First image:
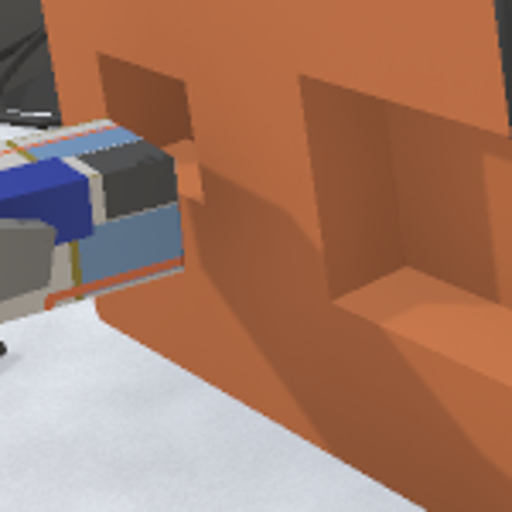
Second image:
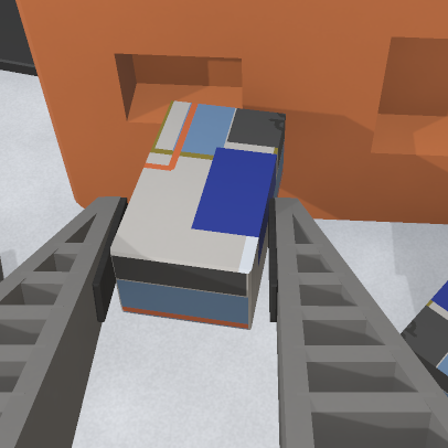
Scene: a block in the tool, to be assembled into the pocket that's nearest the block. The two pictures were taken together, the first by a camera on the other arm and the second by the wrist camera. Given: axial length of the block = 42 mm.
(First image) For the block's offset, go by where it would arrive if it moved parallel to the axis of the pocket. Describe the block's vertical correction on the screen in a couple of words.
Move it up

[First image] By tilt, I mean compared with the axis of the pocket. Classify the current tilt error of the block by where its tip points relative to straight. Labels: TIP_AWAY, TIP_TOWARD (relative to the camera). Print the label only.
TIP_TOWARD

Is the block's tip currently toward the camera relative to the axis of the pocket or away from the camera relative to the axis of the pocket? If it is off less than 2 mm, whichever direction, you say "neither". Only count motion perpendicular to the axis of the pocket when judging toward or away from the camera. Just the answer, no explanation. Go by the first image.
Toward

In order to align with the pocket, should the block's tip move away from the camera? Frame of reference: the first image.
Yes

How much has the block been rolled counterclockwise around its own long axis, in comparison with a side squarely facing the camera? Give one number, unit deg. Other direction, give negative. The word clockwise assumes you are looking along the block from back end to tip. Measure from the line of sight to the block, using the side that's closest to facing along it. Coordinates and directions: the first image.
-21

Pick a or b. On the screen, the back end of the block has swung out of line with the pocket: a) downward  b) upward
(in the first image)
b

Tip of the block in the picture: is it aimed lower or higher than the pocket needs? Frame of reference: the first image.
lower

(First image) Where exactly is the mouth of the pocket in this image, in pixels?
(148, 125)

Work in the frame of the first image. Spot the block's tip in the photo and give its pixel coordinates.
(146, 191)

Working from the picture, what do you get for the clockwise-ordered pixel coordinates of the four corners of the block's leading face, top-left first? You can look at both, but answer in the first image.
(109, 120), (175, 158), (185, 266), (119, 221)

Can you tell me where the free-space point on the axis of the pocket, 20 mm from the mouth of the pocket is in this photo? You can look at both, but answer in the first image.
(31, 167)

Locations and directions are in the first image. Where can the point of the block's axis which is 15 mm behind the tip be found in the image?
(49, 216)

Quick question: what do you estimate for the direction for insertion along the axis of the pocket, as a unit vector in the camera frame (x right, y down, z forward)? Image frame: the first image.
[0.77, -0.23, 0.59]

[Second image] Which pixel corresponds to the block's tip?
(229, 137)

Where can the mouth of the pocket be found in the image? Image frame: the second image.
(181, 91)

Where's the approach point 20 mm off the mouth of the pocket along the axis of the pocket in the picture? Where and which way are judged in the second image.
(169, 158)

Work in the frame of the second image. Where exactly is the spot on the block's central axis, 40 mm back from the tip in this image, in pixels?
(185, 284)

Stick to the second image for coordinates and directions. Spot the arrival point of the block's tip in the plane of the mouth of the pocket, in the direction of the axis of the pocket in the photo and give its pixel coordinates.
(232, 112)

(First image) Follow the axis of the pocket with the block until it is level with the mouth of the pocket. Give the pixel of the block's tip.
(191, 173)

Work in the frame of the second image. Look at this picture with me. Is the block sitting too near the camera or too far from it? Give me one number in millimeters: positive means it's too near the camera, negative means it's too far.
-3.5 mm

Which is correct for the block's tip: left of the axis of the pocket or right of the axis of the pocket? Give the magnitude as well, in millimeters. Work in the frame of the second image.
Right, 11.5 mm
